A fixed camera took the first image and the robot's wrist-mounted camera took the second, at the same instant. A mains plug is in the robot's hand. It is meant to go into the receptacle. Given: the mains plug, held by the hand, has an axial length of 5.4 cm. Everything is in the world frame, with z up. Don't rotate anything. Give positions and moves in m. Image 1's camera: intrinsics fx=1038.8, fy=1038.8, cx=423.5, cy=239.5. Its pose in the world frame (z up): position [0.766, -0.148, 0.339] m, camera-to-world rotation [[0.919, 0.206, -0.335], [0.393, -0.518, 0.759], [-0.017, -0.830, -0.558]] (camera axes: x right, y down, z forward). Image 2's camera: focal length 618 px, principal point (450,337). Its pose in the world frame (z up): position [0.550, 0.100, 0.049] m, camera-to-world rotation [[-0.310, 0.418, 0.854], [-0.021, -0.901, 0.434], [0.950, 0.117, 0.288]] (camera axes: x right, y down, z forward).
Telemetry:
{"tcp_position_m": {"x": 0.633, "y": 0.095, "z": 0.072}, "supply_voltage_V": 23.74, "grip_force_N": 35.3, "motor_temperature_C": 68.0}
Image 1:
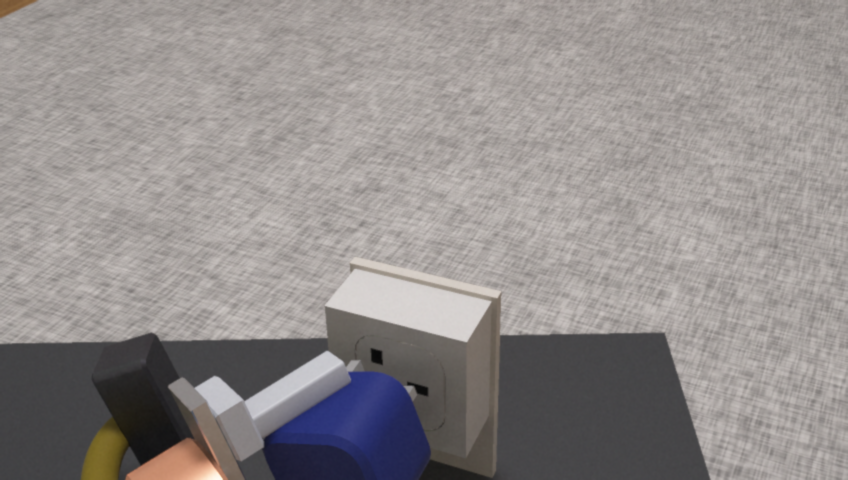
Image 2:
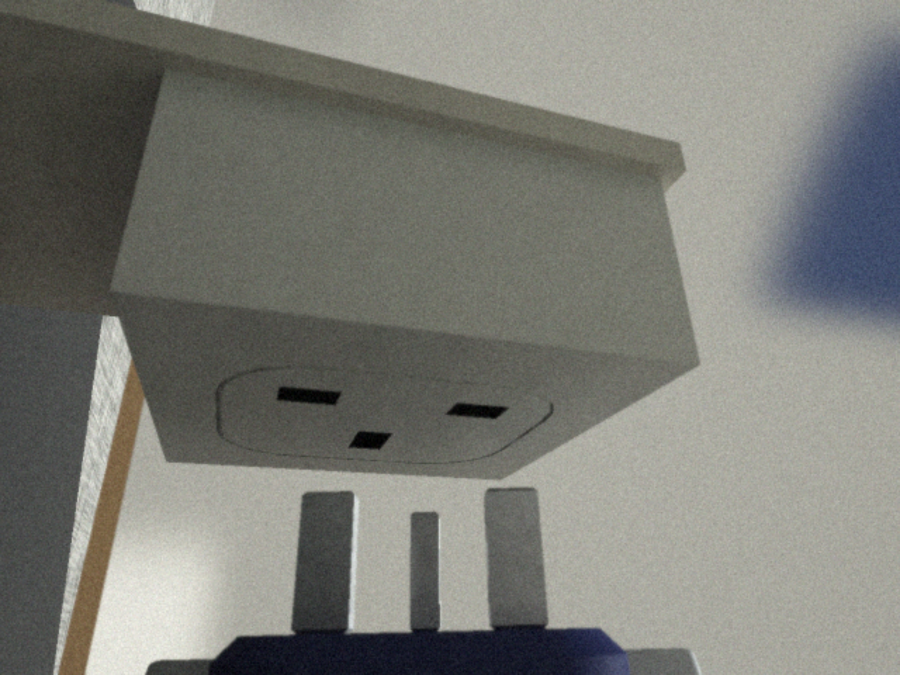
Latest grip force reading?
35.3 N
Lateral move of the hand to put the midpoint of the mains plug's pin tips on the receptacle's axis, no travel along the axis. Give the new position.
{"x": 0.632, "y": 0.095, "z": 0.065}
